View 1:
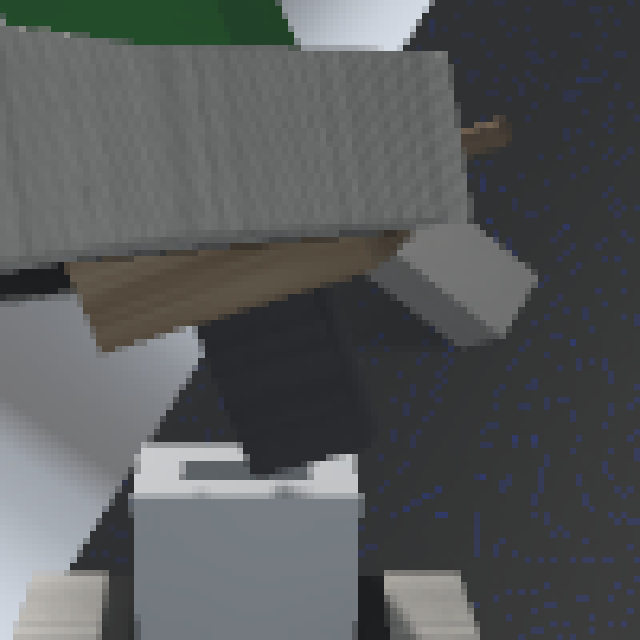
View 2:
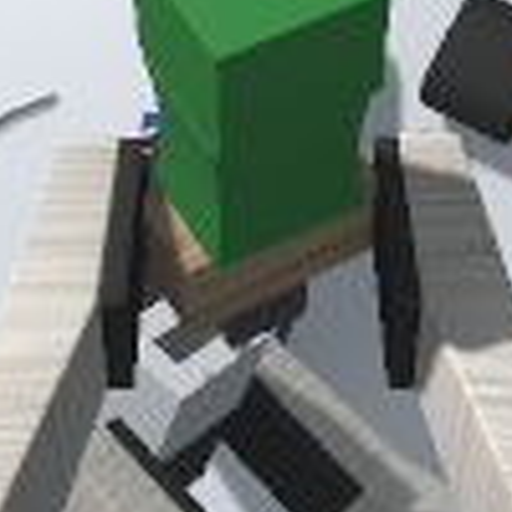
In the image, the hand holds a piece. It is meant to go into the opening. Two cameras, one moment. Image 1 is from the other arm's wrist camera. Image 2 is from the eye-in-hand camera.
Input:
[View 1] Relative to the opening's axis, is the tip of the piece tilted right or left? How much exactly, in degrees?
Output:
right, 21°
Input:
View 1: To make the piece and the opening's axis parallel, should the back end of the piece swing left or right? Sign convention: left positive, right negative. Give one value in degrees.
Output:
-21
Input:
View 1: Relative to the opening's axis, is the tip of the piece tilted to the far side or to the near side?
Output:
near side
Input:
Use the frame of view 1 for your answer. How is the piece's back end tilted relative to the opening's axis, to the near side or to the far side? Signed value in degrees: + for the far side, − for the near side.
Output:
6
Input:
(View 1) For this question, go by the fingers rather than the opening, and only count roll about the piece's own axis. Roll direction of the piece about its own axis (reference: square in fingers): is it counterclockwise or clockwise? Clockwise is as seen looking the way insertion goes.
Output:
counterclockwise
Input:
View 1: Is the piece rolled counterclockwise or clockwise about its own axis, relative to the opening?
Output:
clockwise
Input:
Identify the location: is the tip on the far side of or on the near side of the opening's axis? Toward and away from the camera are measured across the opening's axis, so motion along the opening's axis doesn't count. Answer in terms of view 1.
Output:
near side
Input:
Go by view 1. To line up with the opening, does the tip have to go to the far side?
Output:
yes
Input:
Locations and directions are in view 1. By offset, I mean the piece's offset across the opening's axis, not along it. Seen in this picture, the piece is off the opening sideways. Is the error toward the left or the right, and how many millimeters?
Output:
Toward the right, 5.1 mm
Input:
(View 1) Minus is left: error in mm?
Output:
5.1 mm
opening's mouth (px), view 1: (246, 469)
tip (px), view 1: (318, 455)
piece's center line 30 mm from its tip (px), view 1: (162, 49)
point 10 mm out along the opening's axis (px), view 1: (246, 337)
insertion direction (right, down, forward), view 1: [0.00, 0.89, 0.45]
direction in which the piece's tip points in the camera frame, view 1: [0.35, 0.88, 0.32]
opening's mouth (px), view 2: (193, 333)
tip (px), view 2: (259, 320)
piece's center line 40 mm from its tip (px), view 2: (258, 60)
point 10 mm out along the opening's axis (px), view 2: (221, 268)
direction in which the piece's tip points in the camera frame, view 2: [0.01, 0.60, 0.80]
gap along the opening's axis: 2.7 mm
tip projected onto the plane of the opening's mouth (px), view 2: (251, 337)
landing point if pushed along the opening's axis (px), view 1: (318, 491)
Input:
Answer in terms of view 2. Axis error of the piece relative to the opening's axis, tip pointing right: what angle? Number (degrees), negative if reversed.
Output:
14
